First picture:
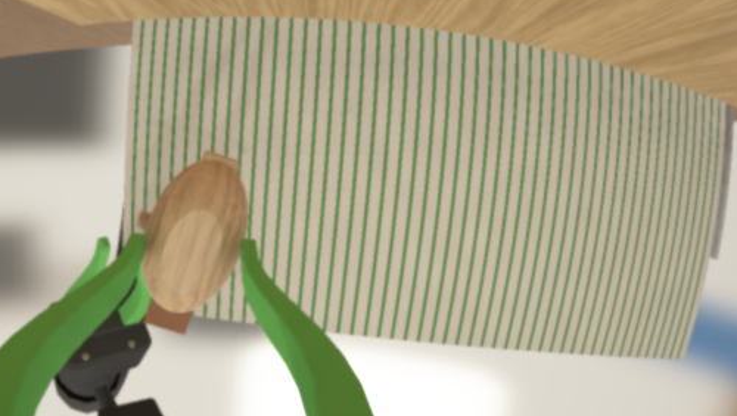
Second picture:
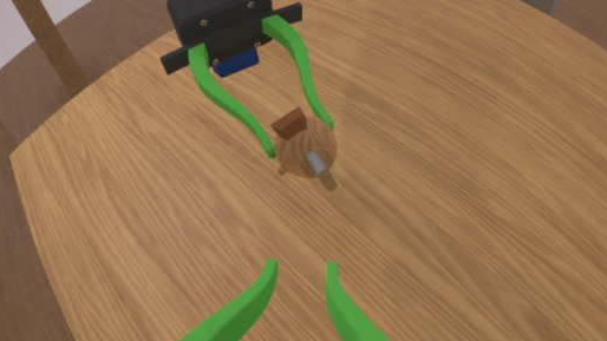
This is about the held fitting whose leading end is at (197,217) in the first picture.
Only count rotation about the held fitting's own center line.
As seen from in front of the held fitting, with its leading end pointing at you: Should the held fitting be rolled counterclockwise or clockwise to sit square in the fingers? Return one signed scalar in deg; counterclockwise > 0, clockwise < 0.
-16
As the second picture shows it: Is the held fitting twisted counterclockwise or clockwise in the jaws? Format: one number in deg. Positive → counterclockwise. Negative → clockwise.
16
